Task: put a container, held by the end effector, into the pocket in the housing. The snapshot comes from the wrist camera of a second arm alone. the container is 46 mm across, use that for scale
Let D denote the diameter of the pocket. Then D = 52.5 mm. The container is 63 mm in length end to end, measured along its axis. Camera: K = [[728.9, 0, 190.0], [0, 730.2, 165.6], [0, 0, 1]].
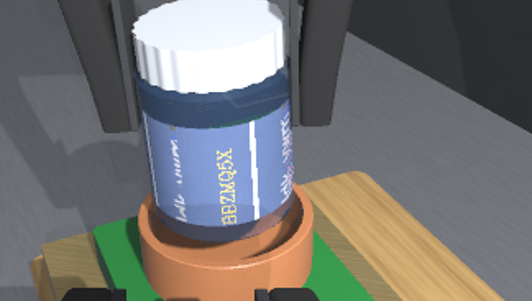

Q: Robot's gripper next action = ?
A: It's lined up and straight, so push it straight in.
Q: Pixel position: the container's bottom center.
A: [223, 202]
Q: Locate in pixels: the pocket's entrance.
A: [224, 210]
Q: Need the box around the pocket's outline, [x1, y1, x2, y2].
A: [147, 168, 303, 261]
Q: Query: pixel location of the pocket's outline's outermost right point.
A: [303, 207]
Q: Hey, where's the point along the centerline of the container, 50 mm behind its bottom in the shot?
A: [211, 64]
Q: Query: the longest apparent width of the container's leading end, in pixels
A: 126 px
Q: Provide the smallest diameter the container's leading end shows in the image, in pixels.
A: 73 px
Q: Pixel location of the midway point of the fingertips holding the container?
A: [216, 114]
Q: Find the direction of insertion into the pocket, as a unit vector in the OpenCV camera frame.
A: [0.07, 0.84, 0.53]
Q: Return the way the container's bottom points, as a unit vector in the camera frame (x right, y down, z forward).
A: [0.09, 0.84, 0.53]
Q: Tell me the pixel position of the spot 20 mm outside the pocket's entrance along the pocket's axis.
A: [222, 160]
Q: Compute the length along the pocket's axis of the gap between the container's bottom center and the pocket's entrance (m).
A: 0.0046 m
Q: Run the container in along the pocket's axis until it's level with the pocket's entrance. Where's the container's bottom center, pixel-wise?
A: [224, 214]
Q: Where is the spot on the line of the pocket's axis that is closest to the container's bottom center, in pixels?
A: [224, 199]
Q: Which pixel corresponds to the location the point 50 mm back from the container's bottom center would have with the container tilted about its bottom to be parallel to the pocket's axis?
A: [216, 64]
